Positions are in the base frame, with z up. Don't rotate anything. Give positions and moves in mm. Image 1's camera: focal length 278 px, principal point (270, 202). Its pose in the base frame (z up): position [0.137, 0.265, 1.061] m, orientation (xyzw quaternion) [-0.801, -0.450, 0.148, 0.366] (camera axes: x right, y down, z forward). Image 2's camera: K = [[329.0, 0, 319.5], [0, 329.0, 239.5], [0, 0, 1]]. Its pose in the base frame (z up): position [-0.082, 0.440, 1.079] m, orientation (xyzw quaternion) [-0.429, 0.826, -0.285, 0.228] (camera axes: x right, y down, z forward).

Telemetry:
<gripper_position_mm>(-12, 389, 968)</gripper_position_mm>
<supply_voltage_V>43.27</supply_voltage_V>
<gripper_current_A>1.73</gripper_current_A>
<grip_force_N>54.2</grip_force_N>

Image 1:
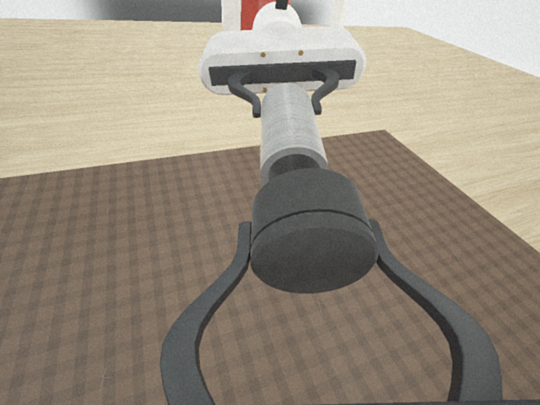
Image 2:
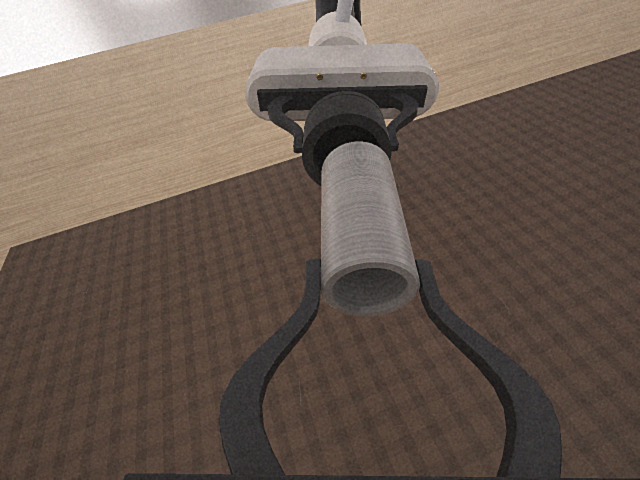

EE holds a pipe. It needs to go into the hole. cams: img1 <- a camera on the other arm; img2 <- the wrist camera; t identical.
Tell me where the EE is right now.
(-12, 389, 968)
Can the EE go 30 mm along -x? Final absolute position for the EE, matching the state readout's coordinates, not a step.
(-42, 389, 968)
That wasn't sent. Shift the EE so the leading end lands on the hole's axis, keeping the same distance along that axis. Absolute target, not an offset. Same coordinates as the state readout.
(-10, 393, 965)
